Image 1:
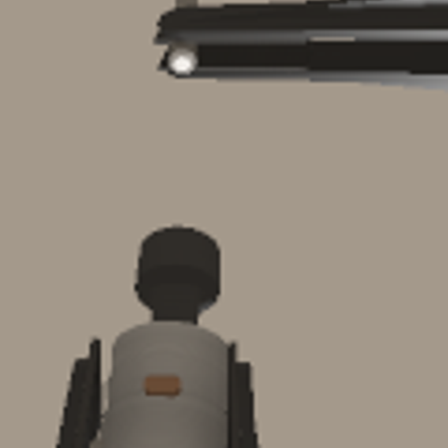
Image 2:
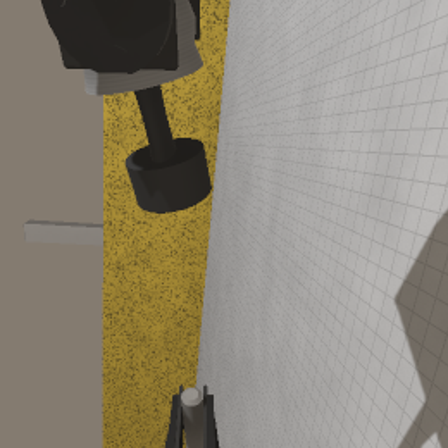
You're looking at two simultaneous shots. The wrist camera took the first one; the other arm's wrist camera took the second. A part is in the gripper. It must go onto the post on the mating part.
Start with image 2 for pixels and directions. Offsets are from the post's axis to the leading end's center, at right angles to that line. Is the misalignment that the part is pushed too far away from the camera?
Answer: No
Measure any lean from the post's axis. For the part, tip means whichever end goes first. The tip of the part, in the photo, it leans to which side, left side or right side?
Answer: right
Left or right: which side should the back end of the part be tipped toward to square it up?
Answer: Right
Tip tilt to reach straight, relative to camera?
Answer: 4° away from the camera.
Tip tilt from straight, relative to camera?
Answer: 4° toward the camera.
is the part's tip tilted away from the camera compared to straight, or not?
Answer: no
